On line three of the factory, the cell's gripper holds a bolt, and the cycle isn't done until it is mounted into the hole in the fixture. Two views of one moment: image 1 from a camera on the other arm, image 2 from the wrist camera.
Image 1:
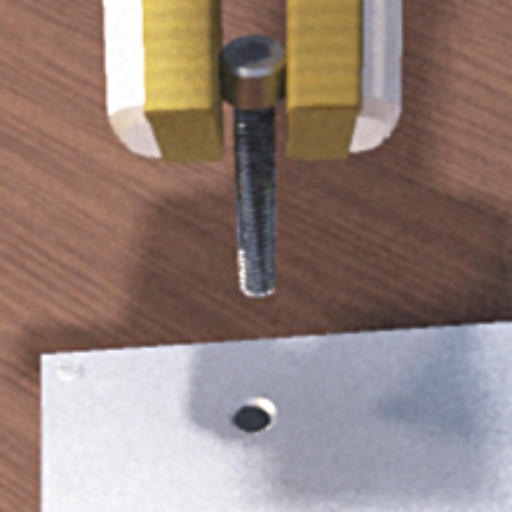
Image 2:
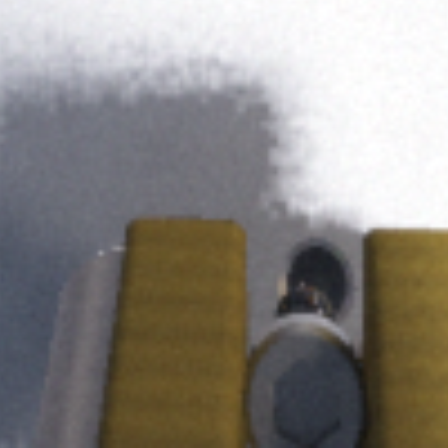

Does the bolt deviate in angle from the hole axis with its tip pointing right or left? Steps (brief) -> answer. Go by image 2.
Tip at (304, 322)
30 mm back along its center line: (305, 386)
If it were straight, that would be at (291, 387)
The difference has a component of 14.0 px right
At about 13.07 px/mm, that's 14.0 / 13.07 = 1.1 mm
Its back end leans asin(1.1 / 30) = 2° that way, so its tip points left
=> left
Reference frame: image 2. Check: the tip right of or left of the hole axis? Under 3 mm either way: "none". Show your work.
Tip at (304, 322), hole at (316, 284)
Gap along the axis ≈ 29.1 mm
Pushed straight in, it lands at (313, 281)
Its miss has a component of 3.3 px left
Scale that way ≈ 8.42 px/mm
Offset = 3.3 / 8.42 = 0.4 mm
=> none
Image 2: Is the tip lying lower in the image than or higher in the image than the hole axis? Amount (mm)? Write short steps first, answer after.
Tip at (304, 322), hole at (316, 284)
Gap along the axis ≈ 29.1 mm
Pushed straight in, it lands at (313, 281)
Its miss has a component of 3.6 px up in the image
Scale that way ≈ 10.54 px/mm
Offset = 3.6 / 10.54 = 0.3 mm
=> higher, 0.3 mm
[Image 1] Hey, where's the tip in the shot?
(257, 285)
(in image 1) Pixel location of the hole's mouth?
(252, 415)
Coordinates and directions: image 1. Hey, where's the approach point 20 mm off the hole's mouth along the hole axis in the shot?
(254, 329)
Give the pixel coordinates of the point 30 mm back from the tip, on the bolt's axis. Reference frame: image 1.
(253, 100)
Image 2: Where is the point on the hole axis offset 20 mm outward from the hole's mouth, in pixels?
(311, 311)
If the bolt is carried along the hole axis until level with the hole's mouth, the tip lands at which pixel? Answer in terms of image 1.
(254, 416)
